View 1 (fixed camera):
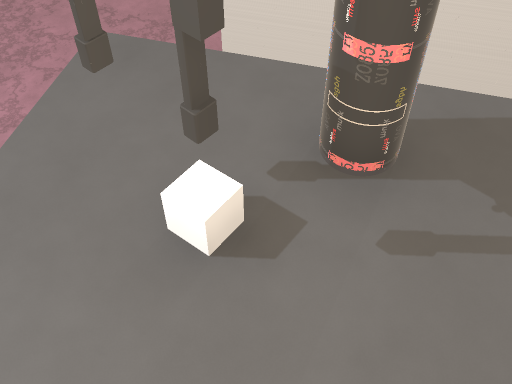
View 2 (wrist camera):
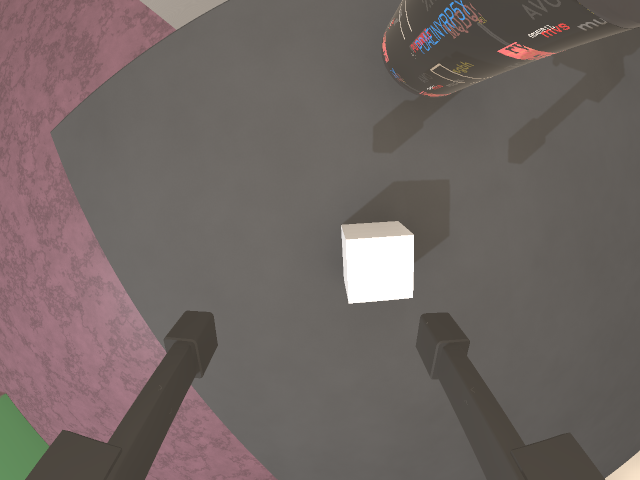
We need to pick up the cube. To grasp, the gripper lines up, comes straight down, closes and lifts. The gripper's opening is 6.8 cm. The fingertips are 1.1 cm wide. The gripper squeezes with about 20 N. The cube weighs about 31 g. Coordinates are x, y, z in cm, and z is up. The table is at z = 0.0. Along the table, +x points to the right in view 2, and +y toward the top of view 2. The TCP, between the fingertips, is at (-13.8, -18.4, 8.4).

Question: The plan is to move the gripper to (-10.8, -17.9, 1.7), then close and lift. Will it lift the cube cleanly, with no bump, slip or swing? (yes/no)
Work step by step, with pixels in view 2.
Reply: Open fingertips: (309, 256) and (436, 256)
Their height above the table: 1.7 cm
Way in: clear.
The fingers overlap it by 1.6 cm from their tips.
Width at the pads: 3.2 cm
Once gripped, the pads press on it about 5° from head-on.
Weight: about 31 g
Center of mass: (375, 259), 0.2 cm horizontally from the middle of where it's gripped
The pads can hold that.
Answer: yes

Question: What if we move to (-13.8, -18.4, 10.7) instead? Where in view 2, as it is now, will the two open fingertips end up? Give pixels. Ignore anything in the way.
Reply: (195, 368) and (437, 370)

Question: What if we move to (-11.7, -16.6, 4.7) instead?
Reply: (285, 248) and (442, 249)

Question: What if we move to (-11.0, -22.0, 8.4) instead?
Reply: (300, 410) and (467, 400)

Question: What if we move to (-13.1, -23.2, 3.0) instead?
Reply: (267, 355) and (392, 355)
